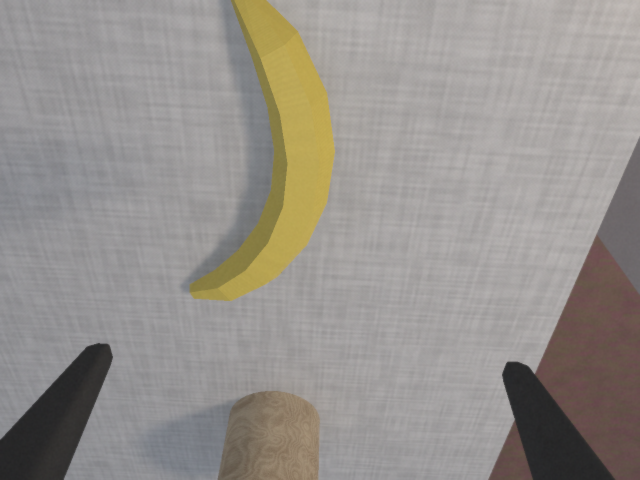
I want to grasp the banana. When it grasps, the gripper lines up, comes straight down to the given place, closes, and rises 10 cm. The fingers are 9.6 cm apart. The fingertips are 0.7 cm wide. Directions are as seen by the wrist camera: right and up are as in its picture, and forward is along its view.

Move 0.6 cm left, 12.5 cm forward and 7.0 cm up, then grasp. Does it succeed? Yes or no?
Yes

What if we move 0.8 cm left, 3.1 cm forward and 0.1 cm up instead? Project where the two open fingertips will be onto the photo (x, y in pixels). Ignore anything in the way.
(127, 327) and (443, 341)

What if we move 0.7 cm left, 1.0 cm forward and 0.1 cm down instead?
(99, 347) and (462, 363)

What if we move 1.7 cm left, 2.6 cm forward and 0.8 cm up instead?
(89, 303) and (415, 318)

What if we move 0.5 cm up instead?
(111, 331) and (504, 349)
